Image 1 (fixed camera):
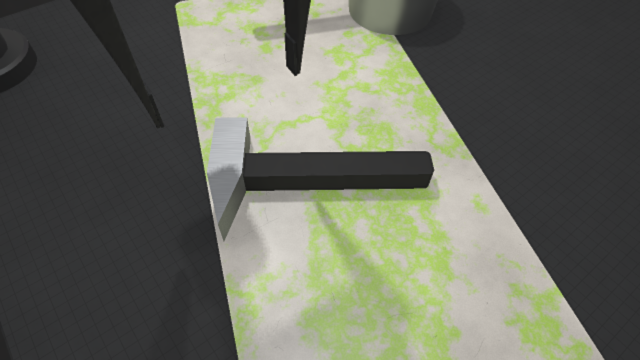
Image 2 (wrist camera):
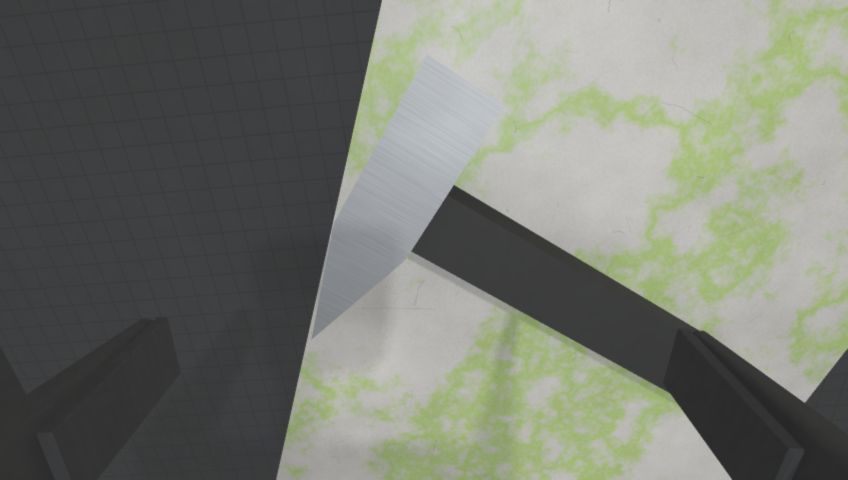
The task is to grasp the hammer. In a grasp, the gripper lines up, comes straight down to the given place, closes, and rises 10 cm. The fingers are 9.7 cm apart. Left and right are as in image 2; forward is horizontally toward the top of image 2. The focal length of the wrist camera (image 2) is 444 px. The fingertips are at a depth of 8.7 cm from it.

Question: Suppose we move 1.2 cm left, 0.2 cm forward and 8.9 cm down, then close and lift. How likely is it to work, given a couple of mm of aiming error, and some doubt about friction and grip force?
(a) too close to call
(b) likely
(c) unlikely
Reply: b

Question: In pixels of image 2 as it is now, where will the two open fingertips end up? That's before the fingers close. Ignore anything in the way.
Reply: (265, 201) and (520, 206)

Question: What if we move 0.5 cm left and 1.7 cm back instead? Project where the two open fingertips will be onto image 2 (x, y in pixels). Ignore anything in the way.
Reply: (167, 413) and (625, 423)

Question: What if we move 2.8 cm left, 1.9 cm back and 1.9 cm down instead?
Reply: (124, 362) and (505, 370)

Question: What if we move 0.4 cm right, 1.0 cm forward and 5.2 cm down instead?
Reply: (275, 211) and (602, 218)

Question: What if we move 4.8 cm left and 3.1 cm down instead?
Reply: (53, 274) and (424, 281)
